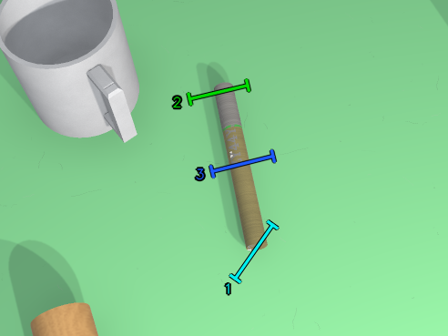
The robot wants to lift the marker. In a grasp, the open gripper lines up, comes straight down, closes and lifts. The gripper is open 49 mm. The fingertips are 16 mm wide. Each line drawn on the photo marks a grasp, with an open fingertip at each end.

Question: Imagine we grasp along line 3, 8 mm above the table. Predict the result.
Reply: It's held firmly, and lifts cleanly.
